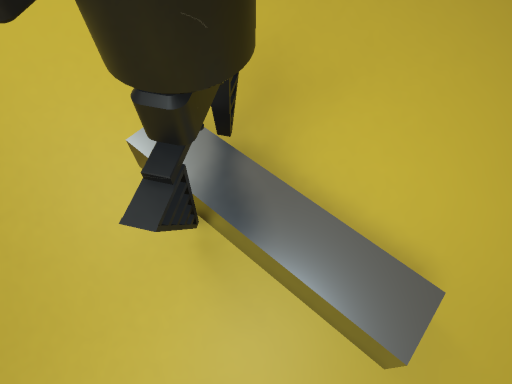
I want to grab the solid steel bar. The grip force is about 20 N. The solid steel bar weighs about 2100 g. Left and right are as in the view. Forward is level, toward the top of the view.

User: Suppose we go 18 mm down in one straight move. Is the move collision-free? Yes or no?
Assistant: No
